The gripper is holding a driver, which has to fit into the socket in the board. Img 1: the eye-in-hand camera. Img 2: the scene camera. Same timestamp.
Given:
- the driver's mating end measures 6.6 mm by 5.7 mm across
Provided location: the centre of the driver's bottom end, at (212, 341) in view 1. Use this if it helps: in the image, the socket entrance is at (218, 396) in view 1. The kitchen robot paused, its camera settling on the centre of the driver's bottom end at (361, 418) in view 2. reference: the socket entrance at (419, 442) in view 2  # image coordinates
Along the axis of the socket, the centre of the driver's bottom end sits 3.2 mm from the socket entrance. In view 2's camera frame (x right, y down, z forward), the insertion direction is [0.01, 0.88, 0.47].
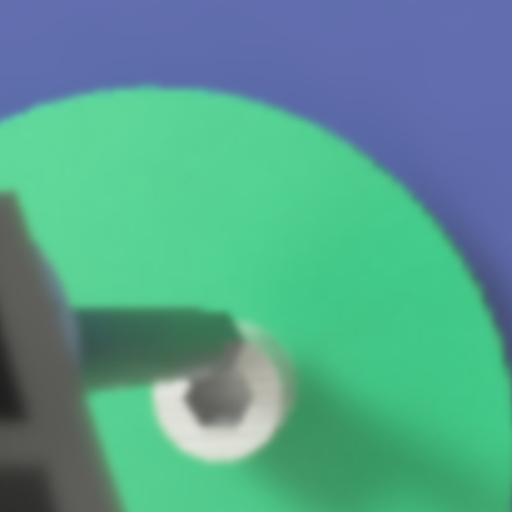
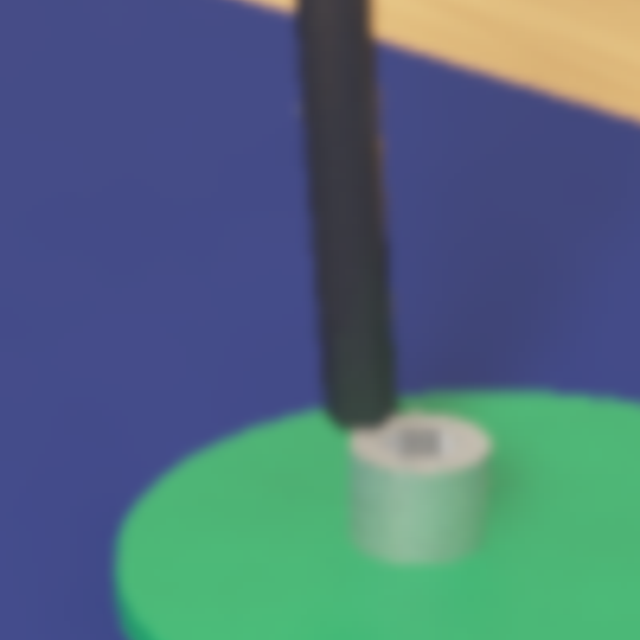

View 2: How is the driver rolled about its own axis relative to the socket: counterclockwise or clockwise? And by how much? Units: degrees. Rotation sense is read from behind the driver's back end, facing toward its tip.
1 degree clockwise
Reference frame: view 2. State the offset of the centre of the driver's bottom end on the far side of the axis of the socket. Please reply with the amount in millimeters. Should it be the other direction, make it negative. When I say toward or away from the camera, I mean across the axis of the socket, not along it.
-2.3
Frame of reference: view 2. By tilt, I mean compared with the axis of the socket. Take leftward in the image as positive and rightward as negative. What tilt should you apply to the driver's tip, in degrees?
5°
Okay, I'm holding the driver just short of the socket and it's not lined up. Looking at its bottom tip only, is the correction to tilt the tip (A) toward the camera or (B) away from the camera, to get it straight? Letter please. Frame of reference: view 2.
A
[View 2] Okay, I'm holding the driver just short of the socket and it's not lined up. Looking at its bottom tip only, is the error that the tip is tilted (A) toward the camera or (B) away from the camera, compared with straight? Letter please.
B
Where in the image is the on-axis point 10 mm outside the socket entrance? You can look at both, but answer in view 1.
(198, 412)
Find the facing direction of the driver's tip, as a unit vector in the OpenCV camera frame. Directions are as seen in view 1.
[0.02, 0.01, 1.00]
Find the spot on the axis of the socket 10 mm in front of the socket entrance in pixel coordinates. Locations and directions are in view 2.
(423, 338)
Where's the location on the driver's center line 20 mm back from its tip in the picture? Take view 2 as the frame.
(347, 210)
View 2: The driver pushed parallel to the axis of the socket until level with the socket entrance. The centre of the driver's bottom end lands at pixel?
(360, 452)
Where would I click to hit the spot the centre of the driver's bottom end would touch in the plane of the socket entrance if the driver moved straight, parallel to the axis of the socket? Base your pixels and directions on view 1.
(219, 337)
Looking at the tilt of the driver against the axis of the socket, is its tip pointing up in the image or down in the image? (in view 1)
down
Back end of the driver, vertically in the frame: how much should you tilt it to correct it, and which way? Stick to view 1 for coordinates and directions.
6°, down
